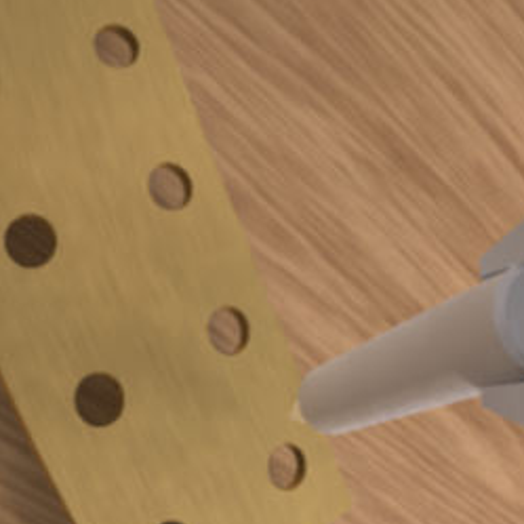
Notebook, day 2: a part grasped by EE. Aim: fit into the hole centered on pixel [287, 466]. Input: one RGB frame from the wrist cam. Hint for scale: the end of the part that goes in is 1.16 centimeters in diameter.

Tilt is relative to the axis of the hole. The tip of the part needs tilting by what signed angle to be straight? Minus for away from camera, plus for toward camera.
+18°
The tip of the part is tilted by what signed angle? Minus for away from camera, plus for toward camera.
-18°
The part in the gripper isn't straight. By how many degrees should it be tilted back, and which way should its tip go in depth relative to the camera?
18°, tip toward the camera
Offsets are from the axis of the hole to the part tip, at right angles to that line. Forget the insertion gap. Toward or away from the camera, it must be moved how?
Away from the camera
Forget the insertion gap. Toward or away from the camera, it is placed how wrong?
Too much toward the camera
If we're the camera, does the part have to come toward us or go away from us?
away from us
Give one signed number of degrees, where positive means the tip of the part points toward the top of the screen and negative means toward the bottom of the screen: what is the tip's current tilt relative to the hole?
-5
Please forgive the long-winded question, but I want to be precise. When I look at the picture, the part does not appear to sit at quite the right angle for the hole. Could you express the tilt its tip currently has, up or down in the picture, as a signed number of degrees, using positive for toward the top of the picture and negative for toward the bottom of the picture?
-5°
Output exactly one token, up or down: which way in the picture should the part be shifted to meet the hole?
down
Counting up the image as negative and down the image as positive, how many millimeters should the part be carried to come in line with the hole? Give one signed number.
+12.6 mm
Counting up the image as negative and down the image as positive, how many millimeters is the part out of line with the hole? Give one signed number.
-12.6 mm
